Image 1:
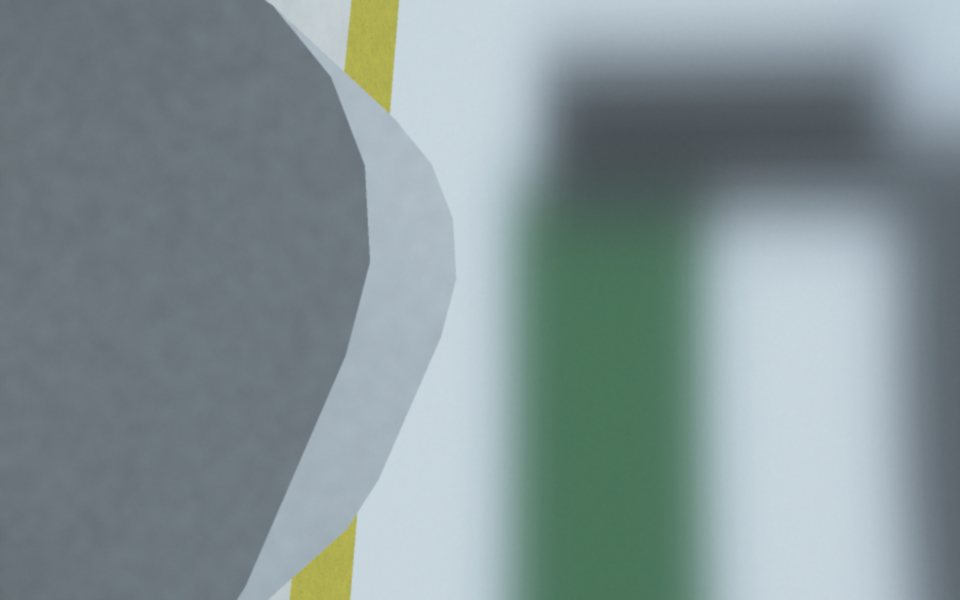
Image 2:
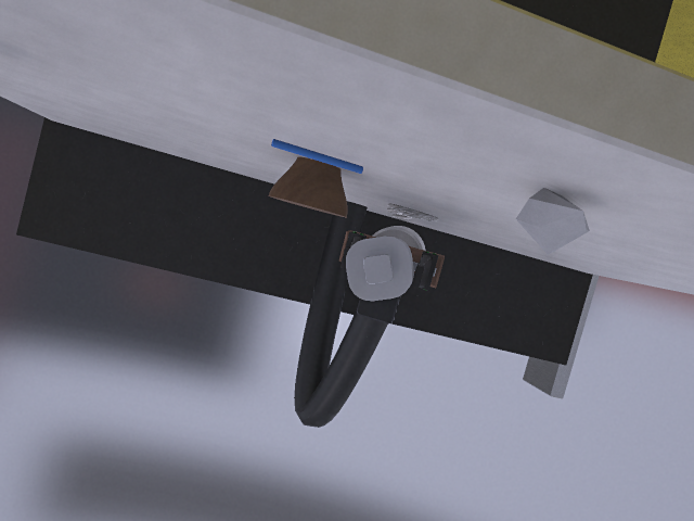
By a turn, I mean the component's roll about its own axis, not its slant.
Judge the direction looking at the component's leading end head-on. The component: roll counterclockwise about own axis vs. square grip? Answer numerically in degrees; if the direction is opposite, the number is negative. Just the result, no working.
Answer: 24
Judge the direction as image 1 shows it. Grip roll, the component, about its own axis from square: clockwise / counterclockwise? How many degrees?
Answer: Clockwise, 24°
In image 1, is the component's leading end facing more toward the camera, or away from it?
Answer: Away
